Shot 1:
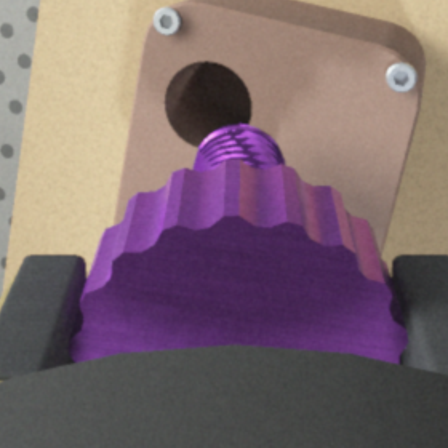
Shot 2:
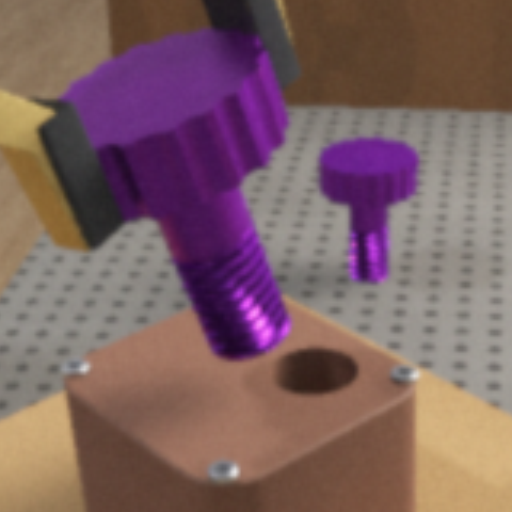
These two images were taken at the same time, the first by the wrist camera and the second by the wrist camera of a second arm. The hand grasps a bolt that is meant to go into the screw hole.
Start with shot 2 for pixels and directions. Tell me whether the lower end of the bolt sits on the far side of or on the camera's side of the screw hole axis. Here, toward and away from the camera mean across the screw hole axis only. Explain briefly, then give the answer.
Shot 2: tip at (250, 335), screw hole at (314, 370)
Shot 1: tip at (239, 164), screw hole at (207, 106)
Let g be the gap along the axis, d the offset away from shot 2's camera, and s the offset to the right in shot 2
s ≈ -14.1 mm
In shot 2 it looks 8.5 mm out along the axis: 0.85 g + 0.53 d + 0.01 s = 8.5
In shot 1 it looks 2.7 mm out along the axis: 0.36 g + 0.93 d - 0.01 s = 2.7
Solving: g = 11.1 mm, d = -1.6 mm
Answer: Camera's side
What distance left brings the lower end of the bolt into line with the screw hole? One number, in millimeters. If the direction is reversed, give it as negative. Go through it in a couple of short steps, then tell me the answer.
Tip at (250, 335), screw hole at (314, 370)
Gap along the axis ≈ 11.3 mm
Pushed straight in, it lands at (253, 377)
Its miss has a component of 60.8 px left
Scale that way ≈ 4.32 px/mm
Offset = 60.8 / 4.32 = 14.1 mm
Answer: -14.1
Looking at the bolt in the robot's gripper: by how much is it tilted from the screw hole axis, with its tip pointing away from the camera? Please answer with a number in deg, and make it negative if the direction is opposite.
5
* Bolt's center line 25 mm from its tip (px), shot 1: (239, 223)
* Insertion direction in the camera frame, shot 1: [0.24, -0.21, 0.95]
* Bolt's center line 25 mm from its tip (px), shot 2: (214, 246)
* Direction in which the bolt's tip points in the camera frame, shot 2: [0.22, 0.73, 0.64]
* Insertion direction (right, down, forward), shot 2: [-0.02, 0.83, 0.56]
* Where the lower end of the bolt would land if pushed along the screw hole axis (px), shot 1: (251, 150)
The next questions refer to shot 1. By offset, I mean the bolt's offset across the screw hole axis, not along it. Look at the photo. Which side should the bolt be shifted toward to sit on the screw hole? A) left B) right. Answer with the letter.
A
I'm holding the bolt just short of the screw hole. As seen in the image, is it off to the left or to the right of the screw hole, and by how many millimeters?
To the right, 10.3 mm
